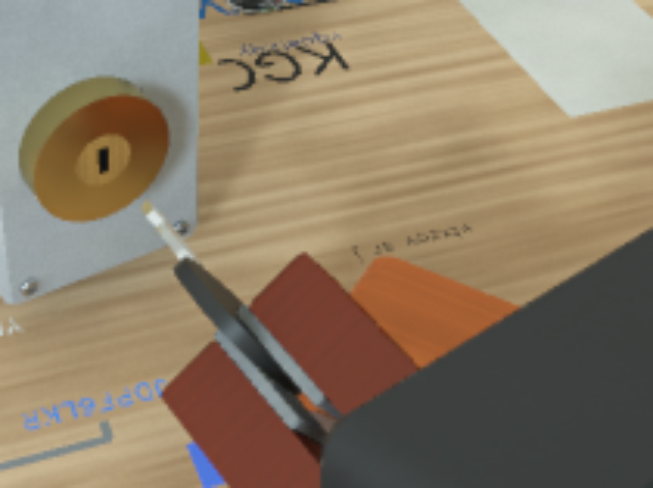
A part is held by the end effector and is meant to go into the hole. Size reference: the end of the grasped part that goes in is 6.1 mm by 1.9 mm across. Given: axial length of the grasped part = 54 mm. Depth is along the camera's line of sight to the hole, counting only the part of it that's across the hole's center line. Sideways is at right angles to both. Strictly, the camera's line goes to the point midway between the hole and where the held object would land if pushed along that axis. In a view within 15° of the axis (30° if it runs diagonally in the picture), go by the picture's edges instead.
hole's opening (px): (103, 160)

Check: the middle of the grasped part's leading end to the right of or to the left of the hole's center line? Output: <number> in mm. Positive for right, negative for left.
0.8

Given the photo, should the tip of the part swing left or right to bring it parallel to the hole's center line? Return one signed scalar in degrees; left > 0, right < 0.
1

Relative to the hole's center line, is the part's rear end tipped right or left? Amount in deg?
1 degree left
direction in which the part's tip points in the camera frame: [-0.43, -0.44, 0.79]
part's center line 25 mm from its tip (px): (202, 275)
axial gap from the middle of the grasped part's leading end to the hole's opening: 16.3 mm
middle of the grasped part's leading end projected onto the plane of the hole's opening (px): (108, 159)

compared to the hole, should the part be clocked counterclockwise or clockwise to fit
clockwise

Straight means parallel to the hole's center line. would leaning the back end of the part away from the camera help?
yes

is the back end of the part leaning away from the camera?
no
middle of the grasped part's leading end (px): (146, 205)
